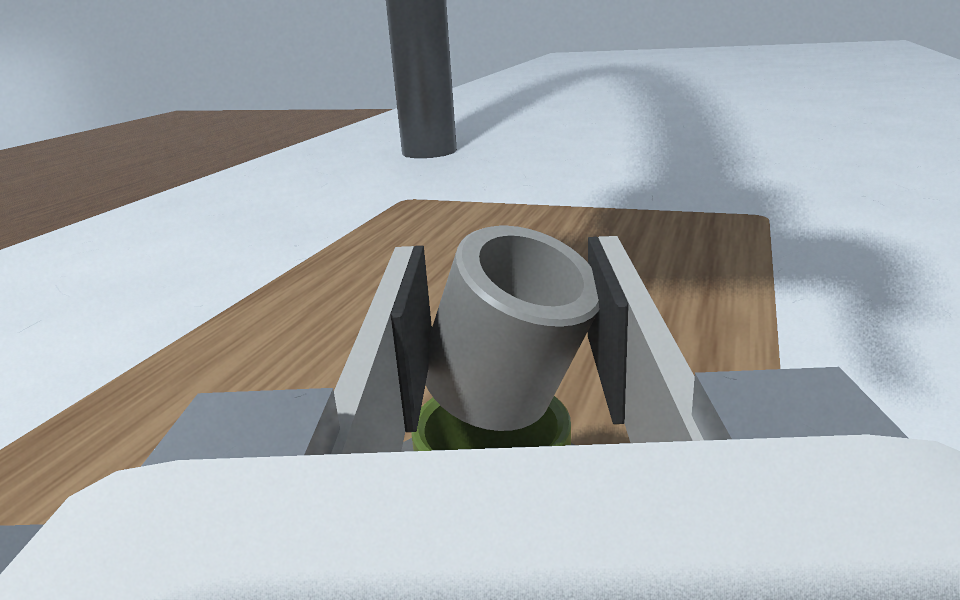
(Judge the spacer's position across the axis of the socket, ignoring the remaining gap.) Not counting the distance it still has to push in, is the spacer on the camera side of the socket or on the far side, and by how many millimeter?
On the camera side, 3.9 mm.
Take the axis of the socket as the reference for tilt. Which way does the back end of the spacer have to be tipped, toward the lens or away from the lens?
Away from the lens
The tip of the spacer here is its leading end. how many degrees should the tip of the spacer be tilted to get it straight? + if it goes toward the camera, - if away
+16°
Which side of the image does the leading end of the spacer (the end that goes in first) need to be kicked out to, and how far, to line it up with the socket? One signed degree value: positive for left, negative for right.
-19°
